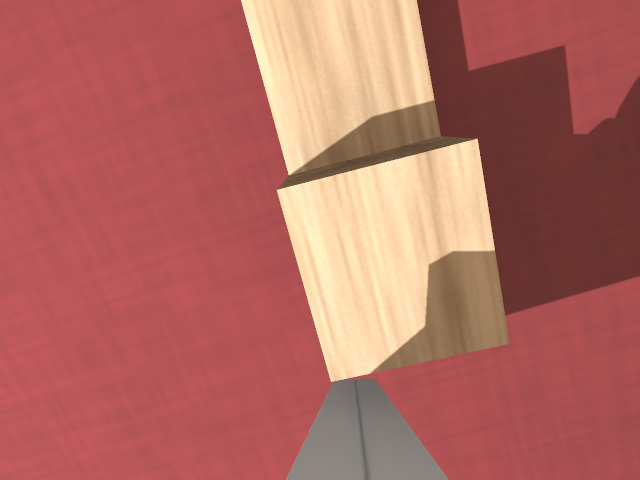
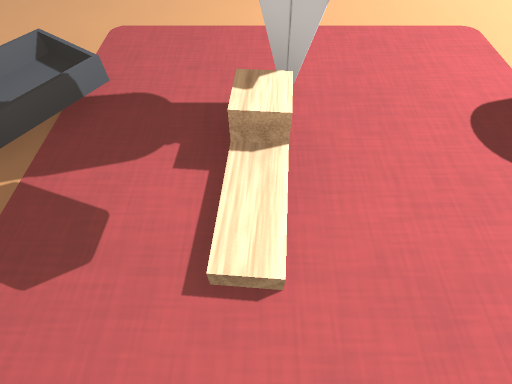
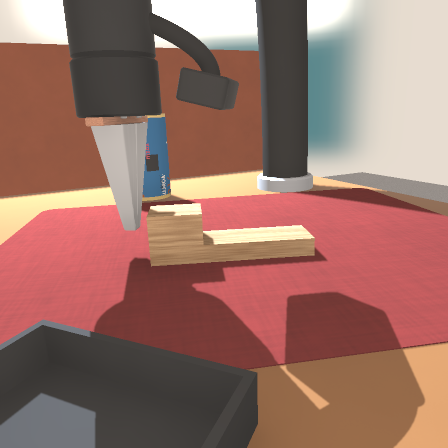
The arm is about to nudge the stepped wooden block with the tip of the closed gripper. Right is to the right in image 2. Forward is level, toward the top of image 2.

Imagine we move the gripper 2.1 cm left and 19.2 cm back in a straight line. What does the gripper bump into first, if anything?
The stepped wooden block
